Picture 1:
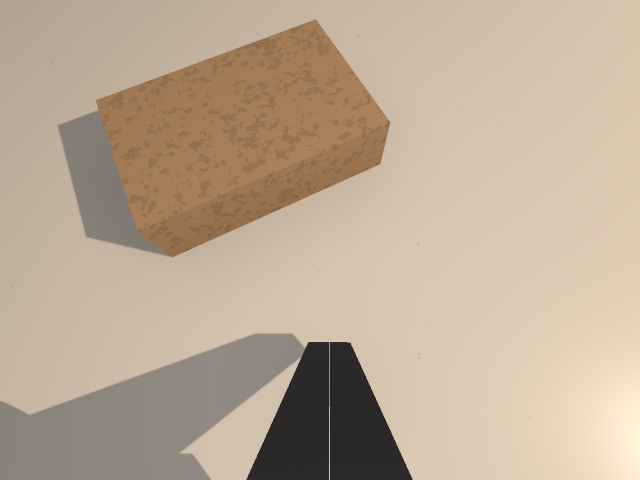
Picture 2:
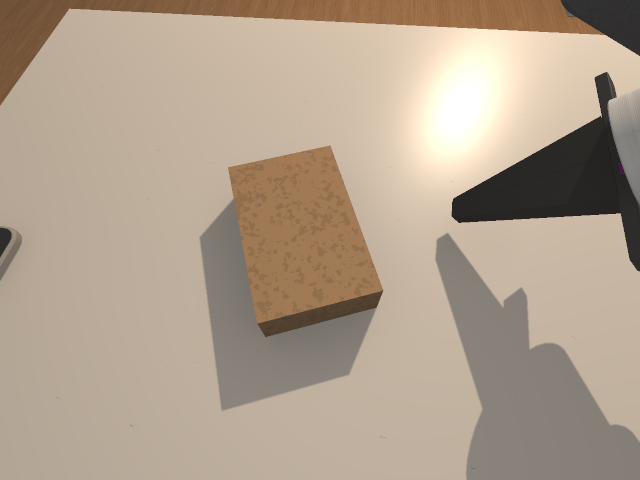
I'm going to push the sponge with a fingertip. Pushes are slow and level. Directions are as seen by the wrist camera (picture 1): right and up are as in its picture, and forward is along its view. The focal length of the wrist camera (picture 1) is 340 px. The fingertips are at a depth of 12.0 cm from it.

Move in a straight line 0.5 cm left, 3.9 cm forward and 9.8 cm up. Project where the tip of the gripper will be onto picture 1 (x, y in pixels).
(315, 111)

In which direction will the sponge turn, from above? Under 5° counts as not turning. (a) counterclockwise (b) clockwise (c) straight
a
